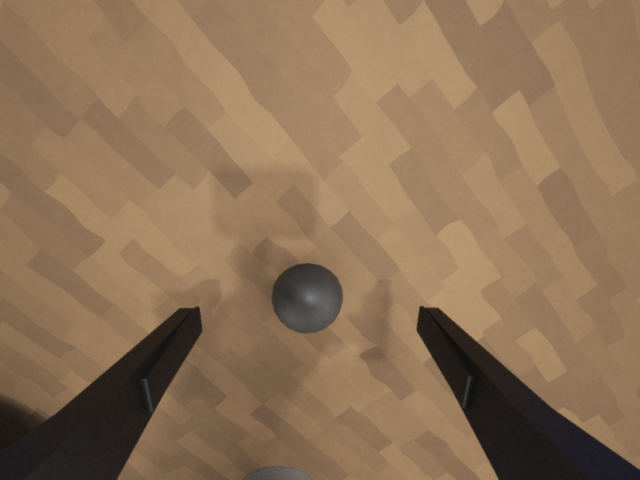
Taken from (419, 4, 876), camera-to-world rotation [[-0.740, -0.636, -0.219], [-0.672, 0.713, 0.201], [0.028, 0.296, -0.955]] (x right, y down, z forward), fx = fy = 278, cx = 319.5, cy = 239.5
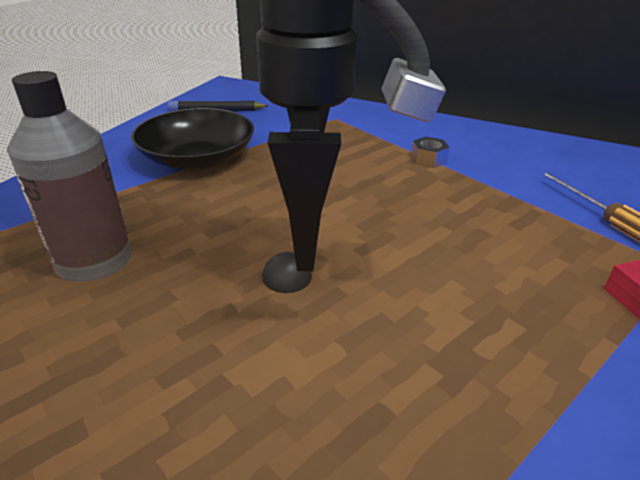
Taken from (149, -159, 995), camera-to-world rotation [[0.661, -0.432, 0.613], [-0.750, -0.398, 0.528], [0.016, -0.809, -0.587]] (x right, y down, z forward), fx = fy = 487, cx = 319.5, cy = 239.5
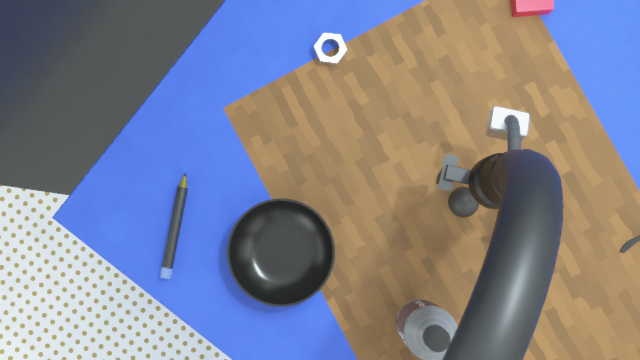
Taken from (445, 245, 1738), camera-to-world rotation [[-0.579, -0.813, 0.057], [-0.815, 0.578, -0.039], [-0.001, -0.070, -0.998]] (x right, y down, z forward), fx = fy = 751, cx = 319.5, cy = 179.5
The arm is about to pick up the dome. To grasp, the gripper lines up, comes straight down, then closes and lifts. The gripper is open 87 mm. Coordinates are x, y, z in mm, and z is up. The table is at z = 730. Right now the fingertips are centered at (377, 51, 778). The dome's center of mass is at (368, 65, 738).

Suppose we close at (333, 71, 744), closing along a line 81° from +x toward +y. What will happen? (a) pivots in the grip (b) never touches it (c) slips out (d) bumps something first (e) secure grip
b
